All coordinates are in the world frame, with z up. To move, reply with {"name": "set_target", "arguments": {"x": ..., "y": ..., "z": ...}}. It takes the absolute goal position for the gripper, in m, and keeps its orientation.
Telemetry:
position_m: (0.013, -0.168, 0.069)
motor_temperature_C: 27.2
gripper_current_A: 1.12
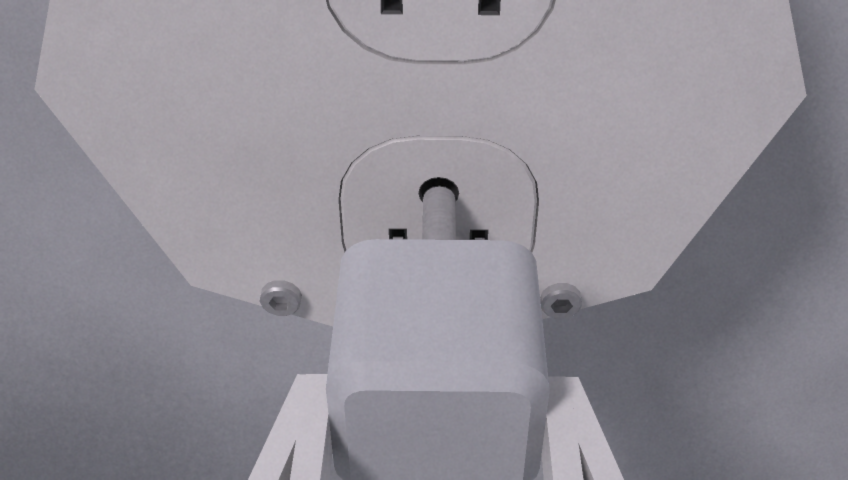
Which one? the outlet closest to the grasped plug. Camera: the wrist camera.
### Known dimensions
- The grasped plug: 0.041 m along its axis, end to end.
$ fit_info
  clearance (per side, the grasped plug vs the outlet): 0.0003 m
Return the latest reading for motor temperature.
27.2 C
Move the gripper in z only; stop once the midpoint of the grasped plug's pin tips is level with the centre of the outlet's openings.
{"name": "set_target", "arguments": {"x": 0.013, "y": -0.168, "z": 0.068}}
